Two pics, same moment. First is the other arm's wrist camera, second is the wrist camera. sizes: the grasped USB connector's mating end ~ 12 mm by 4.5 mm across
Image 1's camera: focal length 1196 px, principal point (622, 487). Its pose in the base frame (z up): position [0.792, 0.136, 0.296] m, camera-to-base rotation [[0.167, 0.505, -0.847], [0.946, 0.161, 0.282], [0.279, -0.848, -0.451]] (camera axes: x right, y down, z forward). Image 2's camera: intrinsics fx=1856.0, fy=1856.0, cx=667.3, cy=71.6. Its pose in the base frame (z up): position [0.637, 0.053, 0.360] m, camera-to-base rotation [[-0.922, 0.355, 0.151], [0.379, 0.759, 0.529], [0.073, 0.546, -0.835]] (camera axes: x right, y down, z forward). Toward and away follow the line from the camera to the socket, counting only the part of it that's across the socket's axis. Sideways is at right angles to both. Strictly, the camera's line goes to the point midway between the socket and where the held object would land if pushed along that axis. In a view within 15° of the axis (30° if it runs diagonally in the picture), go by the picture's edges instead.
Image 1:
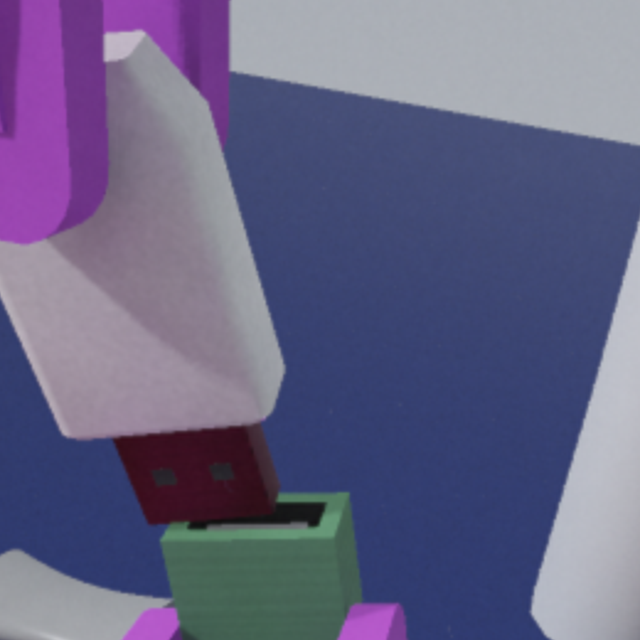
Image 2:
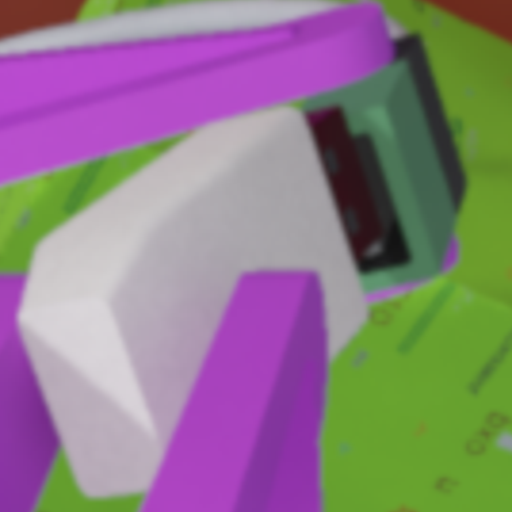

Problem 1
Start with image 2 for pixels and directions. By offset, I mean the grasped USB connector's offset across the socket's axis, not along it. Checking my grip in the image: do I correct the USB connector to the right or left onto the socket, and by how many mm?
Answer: Right, 3 mm
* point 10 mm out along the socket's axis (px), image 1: (242, 423)
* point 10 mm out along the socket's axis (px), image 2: (344, 250)
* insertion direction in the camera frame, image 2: [0.01, -0.30, 0.95]

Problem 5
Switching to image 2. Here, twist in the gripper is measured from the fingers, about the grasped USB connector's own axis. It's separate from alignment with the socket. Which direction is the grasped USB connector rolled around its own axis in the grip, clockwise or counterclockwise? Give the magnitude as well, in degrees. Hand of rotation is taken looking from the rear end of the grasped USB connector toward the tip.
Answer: 16 degrees counterclockwise
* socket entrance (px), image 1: (257, 516)
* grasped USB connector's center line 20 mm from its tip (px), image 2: (245, 261)
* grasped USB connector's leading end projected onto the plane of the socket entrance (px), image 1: (218, 520)

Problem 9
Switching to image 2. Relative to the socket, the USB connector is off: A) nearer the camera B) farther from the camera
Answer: A

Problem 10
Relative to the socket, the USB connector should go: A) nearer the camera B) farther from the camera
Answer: B
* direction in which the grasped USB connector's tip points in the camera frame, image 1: [0.07, 0.78, 0.63]
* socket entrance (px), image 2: (364, 204)
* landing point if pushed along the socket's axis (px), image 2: (343, 168)
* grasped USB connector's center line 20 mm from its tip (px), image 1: (150, 327)
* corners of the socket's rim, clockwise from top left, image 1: (199, 504), (327, 501), (318, 528), (184, 530)
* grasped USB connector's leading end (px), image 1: (215, 506)
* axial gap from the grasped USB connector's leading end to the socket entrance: 2 mm
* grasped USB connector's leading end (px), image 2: (340, 174)

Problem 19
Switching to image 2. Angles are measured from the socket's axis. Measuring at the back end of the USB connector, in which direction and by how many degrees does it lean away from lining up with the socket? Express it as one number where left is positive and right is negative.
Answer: +10°

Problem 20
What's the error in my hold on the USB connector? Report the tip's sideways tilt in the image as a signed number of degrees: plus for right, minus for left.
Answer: 10°
